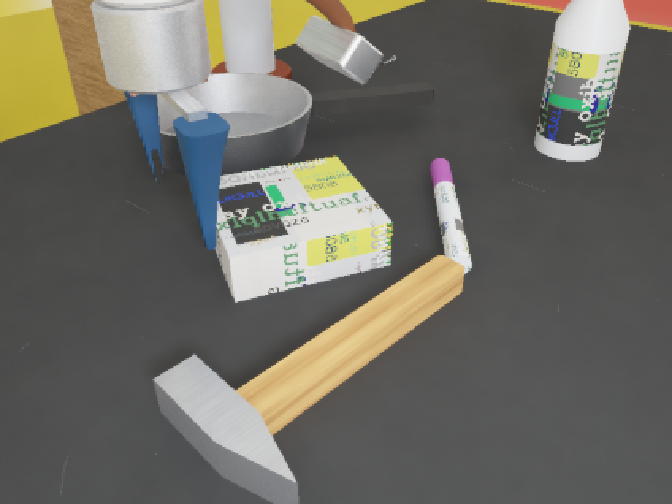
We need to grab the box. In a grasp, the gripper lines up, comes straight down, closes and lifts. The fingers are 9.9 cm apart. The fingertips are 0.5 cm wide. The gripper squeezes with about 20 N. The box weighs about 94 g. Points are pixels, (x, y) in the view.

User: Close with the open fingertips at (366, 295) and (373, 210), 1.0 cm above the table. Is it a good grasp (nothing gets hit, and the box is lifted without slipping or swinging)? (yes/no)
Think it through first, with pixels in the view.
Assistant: Way in: clear.
The fingers overlap it by 2.5 cm from their tips.
They meet a corner or a slope.
That's too steep for friction to hold.
Answer: no
